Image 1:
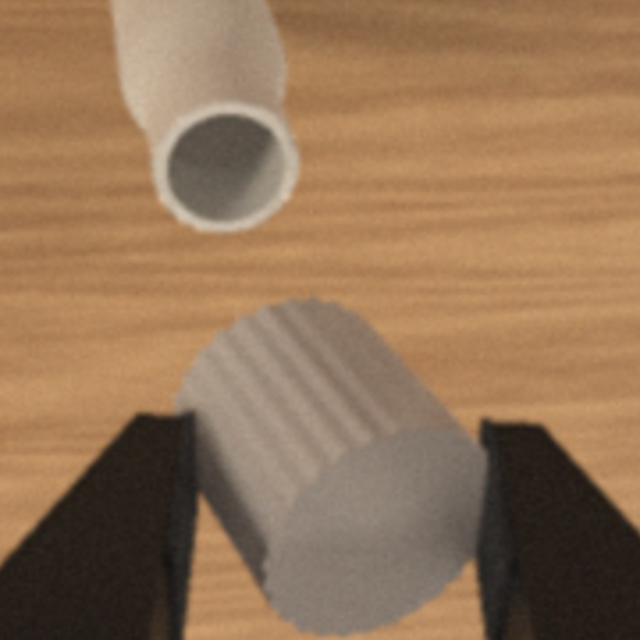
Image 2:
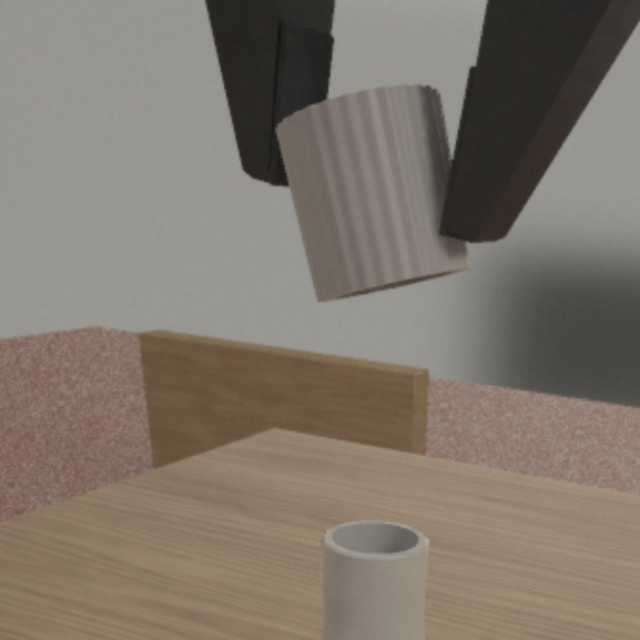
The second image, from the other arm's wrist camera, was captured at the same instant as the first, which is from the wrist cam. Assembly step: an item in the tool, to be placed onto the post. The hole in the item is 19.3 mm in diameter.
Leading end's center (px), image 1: (279, 399)
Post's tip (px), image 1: (226, 169)
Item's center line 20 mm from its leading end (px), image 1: (365, 512)
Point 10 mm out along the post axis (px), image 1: (235, 206)
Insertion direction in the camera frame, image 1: [-0.12, -0.58, 0.81]
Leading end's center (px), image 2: (393, 285)
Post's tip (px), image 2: (375, 537)
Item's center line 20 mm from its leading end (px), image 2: (364, 142)
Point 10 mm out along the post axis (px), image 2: (376, 481)
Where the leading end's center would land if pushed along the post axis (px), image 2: (387, 524)
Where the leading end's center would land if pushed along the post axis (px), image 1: (237, 219)
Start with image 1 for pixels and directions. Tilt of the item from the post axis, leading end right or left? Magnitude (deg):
Left, 16°
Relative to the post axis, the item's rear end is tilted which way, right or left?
Right
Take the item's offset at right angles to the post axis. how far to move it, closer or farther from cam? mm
closer, 7 mm
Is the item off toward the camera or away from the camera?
away from the camera
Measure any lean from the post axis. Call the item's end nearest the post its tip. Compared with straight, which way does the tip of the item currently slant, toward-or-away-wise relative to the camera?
Toward the camera
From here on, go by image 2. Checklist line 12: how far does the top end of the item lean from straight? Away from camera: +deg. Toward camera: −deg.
8°
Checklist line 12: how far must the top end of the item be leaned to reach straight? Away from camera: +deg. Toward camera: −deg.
-8°
